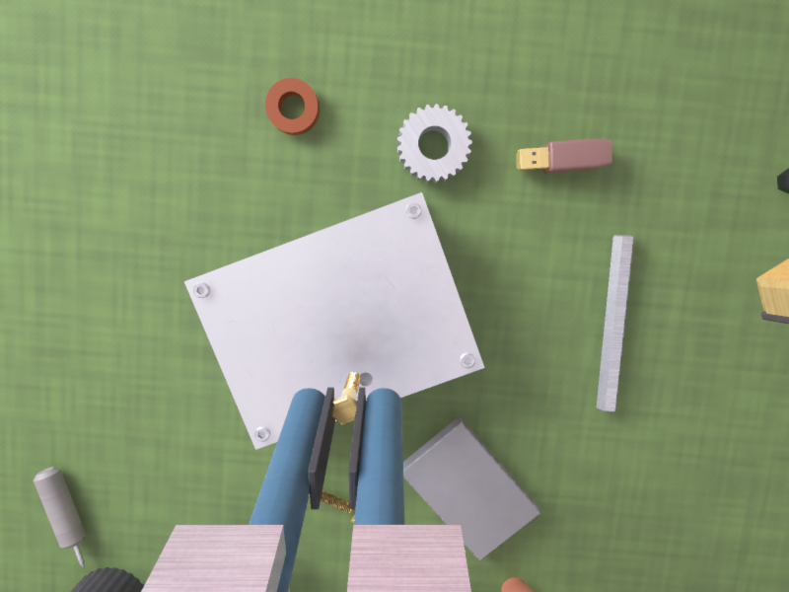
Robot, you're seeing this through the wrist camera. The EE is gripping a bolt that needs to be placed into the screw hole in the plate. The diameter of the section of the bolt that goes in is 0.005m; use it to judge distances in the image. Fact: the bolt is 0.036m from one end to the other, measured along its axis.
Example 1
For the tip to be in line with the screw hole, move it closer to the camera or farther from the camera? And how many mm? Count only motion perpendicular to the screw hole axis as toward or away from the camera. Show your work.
Tip at (353, 377), screw hole at (365, 379)
Gap along the axis ≈ 11.2 mm
Pushed straight in, it lands at (356, 369)
Its miss has a component of 7.3 px closer to the camera
Scale that way ≈ 2.42 px/mm
Offset = 7.3 / 2.42 = 3.0 mm
Answer: 3.0 mm farther

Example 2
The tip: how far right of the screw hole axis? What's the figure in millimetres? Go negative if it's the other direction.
-4.6

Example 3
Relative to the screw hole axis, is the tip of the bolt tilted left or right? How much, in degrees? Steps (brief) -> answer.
Tip at (353, 377)
30 mm back along its center line: (346, 405)
If it were straight, that would be at (346, 405)
The difference has a component of 0.0 px right
At about 3.14 px/mm, that's 0.0 / 3.14 = 0.0 mm
Its back end leans asin(0.0 / 30) = 0° that way
Answer: 0°

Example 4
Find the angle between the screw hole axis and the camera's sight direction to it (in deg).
17
